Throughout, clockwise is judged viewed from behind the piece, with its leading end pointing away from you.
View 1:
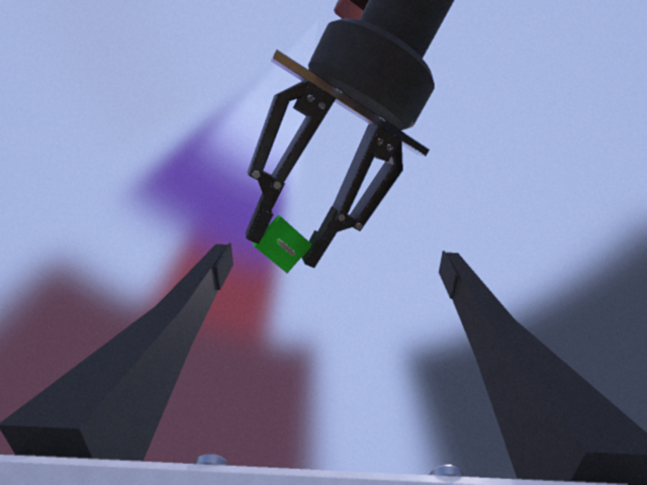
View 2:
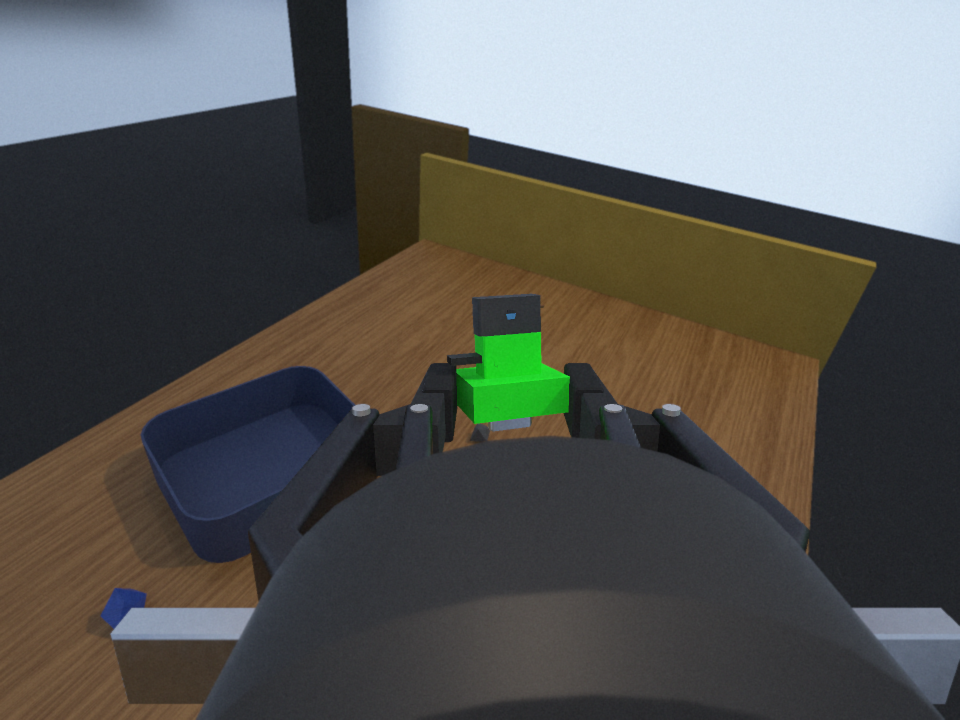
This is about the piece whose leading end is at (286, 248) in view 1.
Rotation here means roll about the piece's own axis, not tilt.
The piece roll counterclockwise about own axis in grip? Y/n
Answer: Yes
